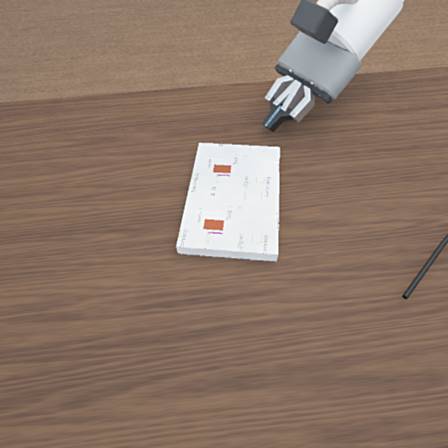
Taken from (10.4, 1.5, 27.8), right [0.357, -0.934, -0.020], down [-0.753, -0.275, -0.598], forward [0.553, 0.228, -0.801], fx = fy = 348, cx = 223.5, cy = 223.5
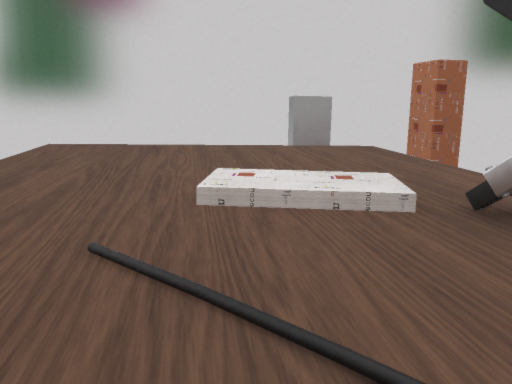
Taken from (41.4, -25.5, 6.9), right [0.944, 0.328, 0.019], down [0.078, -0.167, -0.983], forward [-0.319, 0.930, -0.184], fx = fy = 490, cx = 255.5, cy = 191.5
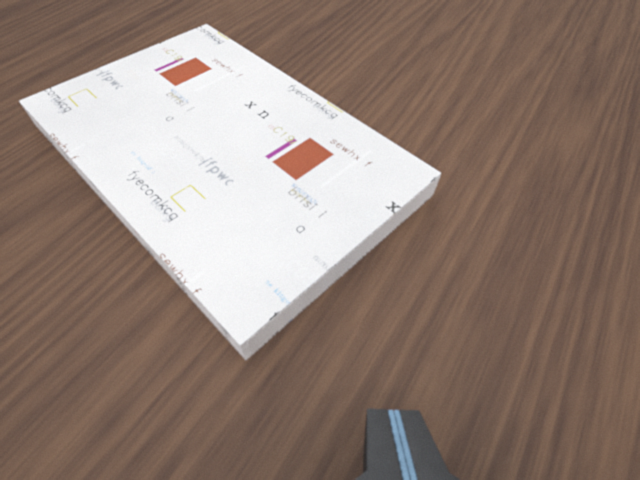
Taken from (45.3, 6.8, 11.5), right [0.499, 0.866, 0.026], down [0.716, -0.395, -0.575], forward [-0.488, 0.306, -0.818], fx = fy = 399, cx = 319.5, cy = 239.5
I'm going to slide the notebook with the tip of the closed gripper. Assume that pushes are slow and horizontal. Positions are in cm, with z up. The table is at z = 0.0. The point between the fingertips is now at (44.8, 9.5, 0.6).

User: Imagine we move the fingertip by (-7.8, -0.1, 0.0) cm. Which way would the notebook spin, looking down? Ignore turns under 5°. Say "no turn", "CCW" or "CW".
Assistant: no turn

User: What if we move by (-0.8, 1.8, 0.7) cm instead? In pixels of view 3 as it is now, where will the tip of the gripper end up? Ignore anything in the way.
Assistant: (431, 359)

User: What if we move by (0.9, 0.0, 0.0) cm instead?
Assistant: (412, 465)
